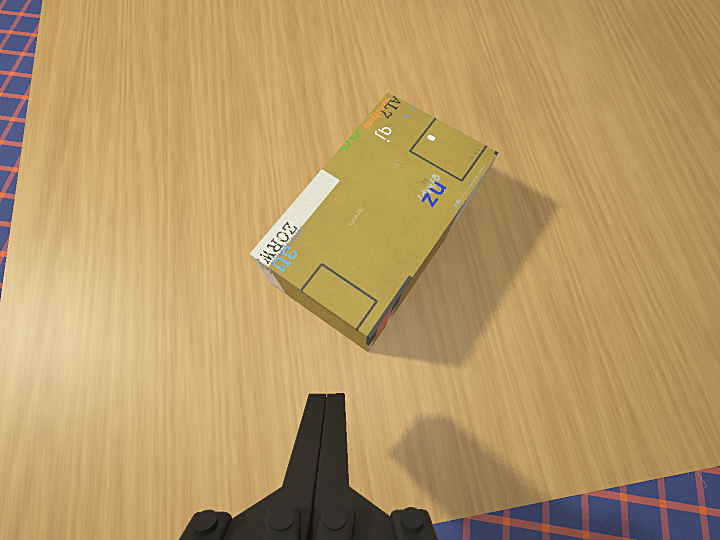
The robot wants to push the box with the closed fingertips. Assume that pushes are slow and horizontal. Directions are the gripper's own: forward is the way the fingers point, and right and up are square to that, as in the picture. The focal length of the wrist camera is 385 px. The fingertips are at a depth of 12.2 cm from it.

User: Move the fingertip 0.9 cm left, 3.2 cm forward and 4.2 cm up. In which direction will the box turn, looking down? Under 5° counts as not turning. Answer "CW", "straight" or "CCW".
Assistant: CW

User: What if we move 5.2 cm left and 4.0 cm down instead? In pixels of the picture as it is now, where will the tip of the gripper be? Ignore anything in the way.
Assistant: [180, 519]

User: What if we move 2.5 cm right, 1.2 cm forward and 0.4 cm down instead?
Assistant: [402, 407]

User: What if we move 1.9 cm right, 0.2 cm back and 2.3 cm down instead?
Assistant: [387, 483]

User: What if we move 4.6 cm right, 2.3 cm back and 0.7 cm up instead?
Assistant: [501, 457]
